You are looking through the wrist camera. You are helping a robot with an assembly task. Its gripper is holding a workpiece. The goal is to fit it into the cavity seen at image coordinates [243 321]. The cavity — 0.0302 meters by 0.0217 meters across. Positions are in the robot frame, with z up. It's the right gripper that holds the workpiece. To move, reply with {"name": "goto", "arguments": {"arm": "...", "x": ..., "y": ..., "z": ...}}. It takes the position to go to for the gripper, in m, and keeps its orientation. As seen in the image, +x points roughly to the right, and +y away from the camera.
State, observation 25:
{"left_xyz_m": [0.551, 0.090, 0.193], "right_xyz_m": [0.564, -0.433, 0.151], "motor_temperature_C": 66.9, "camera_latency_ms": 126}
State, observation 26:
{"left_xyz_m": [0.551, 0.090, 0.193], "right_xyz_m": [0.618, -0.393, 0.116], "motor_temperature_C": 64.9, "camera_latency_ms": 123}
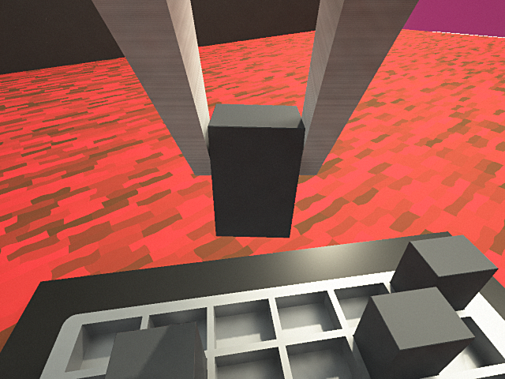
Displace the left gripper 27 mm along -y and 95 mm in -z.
{"name": "goto", "arguments": {"arm": "left", "x": 0.551, "y": 0.063, "z": 0.098}}

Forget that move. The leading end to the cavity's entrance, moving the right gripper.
{"name": "goto", "arguments": {"arm": "right", "x": 0.610, "y": -0.408, "z": 0.059}}

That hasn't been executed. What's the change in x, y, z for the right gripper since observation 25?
[0.054, 0.040, -0.035]

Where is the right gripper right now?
[0.618, -0.393, 0.116]
